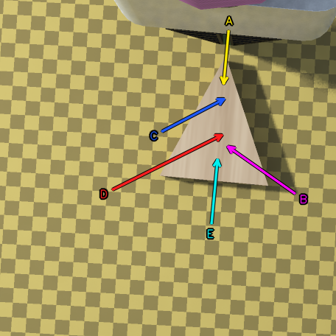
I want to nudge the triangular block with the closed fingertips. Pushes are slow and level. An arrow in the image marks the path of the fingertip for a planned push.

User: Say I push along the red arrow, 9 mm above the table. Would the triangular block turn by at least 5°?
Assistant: Yes.
